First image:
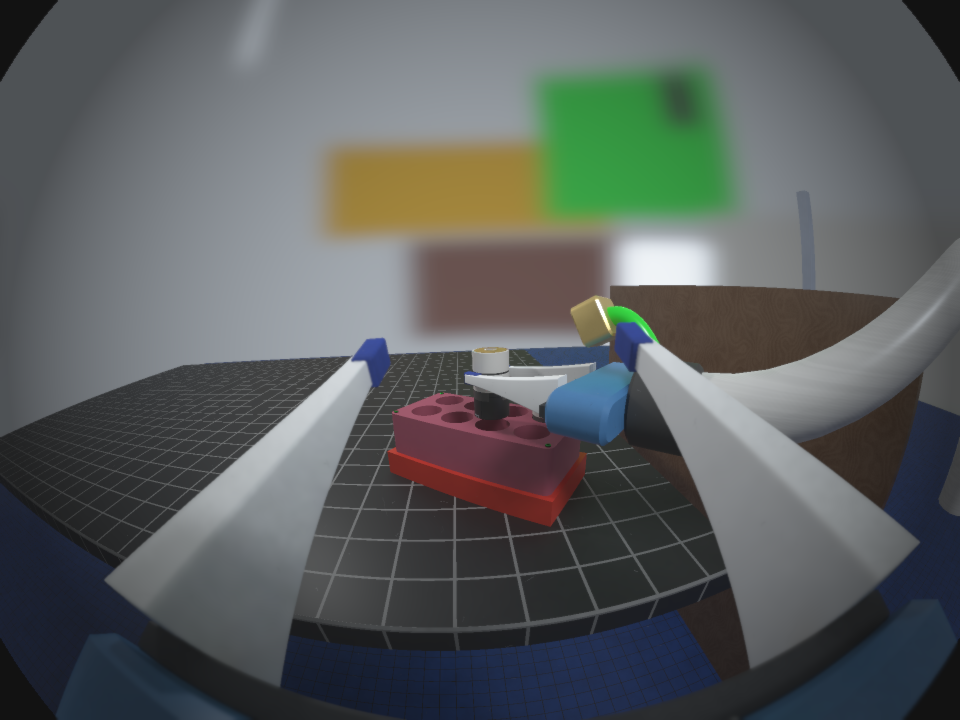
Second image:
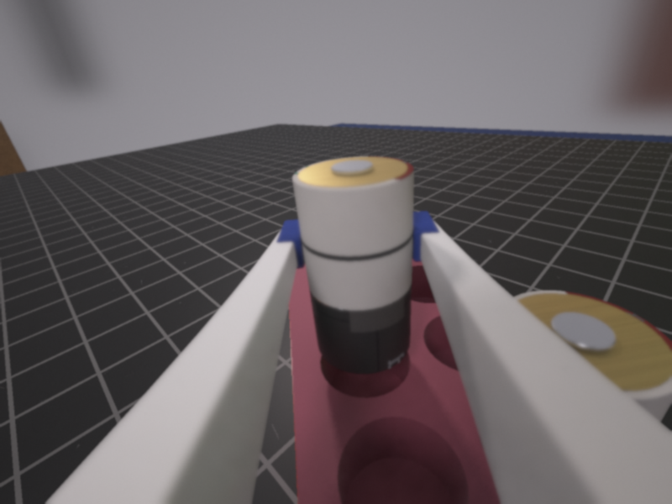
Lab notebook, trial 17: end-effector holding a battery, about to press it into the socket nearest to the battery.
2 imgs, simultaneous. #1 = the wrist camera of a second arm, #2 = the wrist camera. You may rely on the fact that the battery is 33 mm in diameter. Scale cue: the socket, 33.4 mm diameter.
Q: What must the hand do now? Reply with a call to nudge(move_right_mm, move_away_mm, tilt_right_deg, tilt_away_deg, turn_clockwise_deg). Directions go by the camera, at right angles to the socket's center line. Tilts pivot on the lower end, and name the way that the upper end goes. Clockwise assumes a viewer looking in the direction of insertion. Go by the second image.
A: nudge(0.0, 0.0, 0, 0, 0)
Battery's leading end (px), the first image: (492, 414)
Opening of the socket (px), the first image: (492, 424)
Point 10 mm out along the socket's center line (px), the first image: (492, 414)
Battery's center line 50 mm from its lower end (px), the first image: (490, 361)
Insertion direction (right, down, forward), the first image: [0.03, 0.98, 0.19]
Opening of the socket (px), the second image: (364, 359)
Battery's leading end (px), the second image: (363, 337)
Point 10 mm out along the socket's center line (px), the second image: (363, 338)
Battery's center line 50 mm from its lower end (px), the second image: (354, 207)
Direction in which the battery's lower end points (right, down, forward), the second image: [0.09, 0.89, 0.46]
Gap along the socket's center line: 10.3 mm
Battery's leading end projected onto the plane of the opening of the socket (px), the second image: (364, 358)
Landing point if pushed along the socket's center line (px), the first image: (492, 424)
